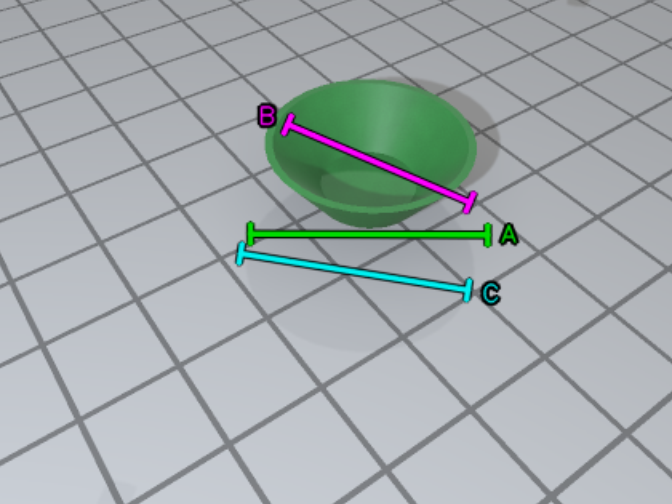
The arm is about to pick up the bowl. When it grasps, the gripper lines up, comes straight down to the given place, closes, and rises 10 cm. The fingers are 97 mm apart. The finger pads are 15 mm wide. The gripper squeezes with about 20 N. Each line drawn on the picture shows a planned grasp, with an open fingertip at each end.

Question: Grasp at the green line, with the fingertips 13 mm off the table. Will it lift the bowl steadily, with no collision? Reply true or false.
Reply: false
